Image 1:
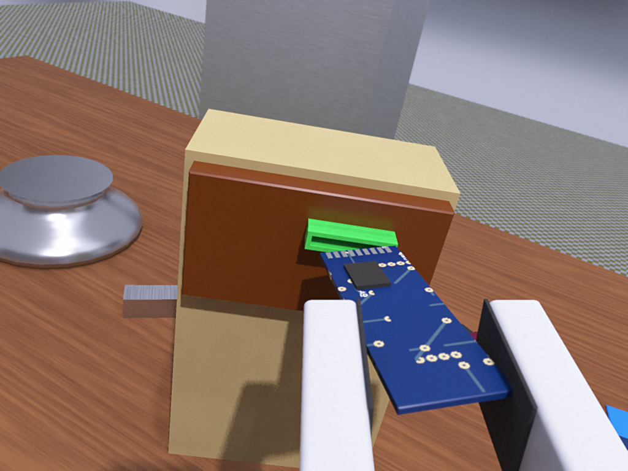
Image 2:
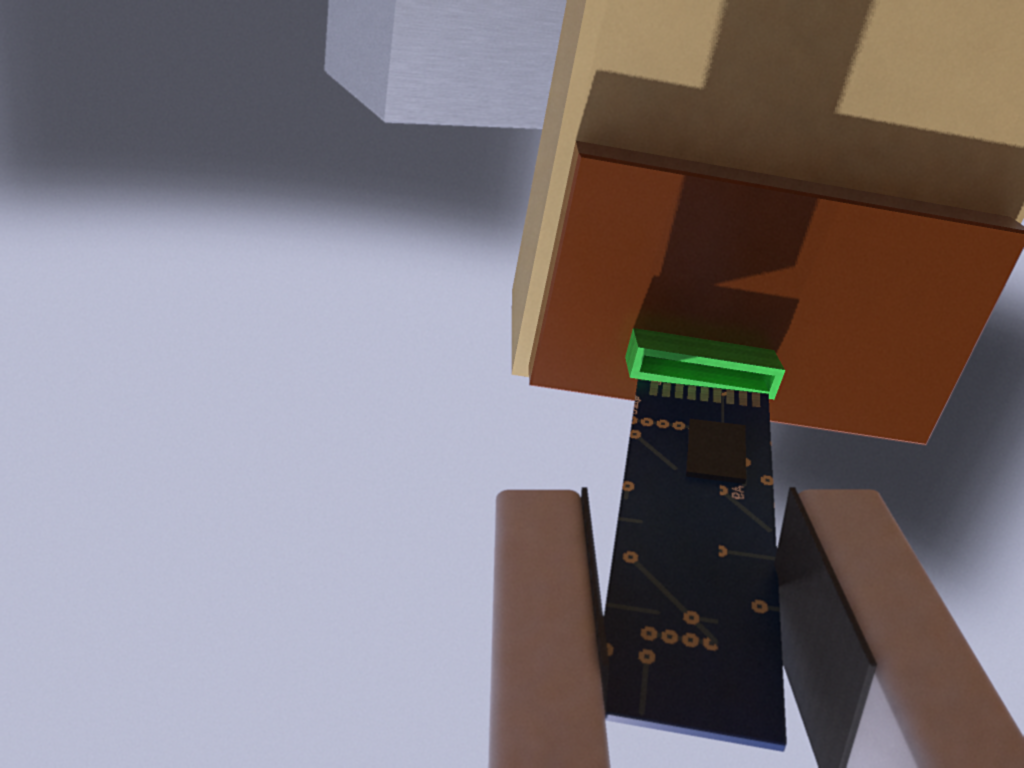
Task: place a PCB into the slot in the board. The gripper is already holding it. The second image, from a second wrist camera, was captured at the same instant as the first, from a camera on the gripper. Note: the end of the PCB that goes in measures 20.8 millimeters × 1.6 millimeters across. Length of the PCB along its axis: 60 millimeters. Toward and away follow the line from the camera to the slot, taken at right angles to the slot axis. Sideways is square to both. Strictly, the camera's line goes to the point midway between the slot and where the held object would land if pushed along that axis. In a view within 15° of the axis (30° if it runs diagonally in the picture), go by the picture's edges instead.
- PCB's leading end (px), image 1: x=357, y=251
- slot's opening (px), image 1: x=351, y=246
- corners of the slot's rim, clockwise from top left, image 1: x=312, y=235, x=392, y=247, x=389, y=257, x=310, y=245
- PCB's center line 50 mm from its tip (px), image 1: x=432, y=364
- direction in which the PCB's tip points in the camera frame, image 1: [-0.20, -0.37, 0.91]
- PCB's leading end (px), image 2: x=701, y=389
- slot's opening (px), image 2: x=707, y=373
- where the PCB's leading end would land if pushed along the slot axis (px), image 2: x=697, y=377
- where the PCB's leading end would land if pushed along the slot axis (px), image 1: x=357, y=244

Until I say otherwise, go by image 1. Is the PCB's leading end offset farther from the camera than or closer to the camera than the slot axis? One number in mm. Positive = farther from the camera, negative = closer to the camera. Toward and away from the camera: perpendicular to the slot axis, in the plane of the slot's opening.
-0.5

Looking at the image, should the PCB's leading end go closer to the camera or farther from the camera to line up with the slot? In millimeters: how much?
farther, 0.5 mm

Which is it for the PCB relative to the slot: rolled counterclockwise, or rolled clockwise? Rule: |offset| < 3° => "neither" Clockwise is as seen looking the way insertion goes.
counterclockwise

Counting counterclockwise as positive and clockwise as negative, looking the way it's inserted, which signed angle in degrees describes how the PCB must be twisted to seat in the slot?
-9.9°

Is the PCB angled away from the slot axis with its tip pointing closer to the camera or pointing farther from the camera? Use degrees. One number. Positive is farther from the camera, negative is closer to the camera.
5.8

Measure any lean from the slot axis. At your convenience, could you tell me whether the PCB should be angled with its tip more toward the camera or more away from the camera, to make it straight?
Toward

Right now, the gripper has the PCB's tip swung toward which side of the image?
Left

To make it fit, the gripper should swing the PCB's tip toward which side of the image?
Right

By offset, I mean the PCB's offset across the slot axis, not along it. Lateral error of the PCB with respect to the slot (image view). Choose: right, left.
Right

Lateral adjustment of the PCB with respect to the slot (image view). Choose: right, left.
Left

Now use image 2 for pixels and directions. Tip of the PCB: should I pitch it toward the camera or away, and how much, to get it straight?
Away, 2.2°

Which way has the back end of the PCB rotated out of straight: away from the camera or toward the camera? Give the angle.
Away from the camera, 2.2°
